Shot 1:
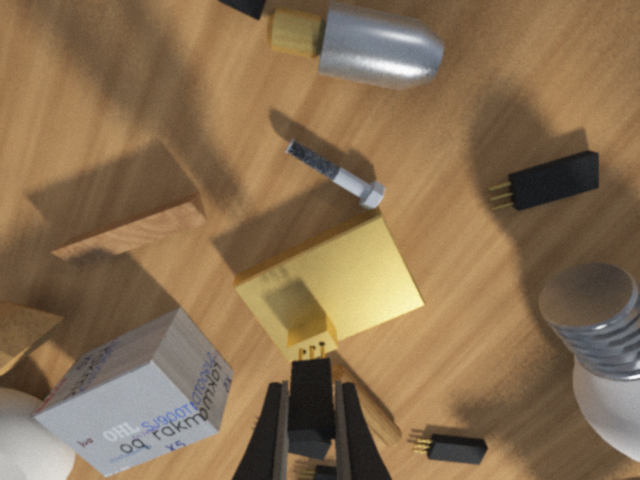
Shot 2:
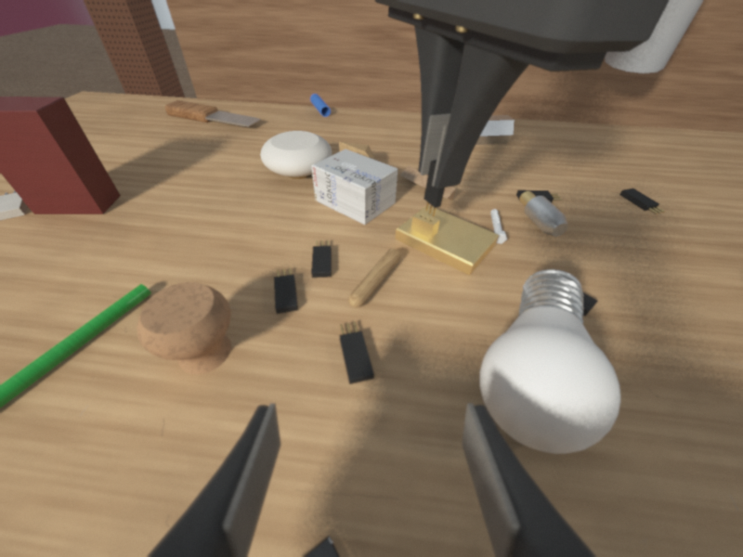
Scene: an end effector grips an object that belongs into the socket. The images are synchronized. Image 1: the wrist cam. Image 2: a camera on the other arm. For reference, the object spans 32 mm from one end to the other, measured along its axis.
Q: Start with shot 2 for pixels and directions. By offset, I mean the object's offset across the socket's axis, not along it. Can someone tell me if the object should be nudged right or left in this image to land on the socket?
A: It should be nudged left.

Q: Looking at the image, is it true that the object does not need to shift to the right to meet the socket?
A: Yes

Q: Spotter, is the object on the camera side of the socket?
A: No

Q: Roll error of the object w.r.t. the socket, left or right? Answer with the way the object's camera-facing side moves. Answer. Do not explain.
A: left

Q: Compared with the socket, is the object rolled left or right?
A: left

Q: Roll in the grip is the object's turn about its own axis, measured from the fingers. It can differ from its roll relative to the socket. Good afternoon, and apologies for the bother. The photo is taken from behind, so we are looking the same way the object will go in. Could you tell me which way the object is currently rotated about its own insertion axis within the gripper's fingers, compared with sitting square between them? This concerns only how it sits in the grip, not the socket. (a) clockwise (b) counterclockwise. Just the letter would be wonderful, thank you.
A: b

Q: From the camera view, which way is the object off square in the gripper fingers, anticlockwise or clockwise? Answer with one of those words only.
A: anticlockwise

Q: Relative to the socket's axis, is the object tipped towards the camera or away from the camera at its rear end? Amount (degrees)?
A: away, 2 degrees

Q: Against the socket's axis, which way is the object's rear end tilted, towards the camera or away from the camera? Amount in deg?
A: away, 2 degrees

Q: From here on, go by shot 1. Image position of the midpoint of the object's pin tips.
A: [311, 348]

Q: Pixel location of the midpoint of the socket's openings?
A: [312, 348]

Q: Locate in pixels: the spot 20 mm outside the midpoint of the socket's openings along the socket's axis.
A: [312, 396]

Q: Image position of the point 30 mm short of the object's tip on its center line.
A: [311, 427]

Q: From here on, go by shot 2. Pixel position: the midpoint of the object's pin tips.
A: [429, 213]

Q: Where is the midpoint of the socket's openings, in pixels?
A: [426, 218]

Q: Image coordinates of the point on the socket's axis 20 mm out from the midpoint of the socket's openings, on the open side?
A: [430, 189]

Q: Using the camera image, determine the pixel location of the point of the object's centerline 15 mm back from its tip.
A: [434, 191]

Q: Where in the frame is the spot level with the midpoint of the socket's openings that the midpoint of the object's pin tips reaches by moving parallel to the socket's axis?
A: [429, 217]

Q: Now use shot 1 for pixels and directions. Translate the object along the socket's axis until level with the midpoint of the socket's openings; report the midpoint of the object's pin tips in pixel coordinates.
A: [311, 342]
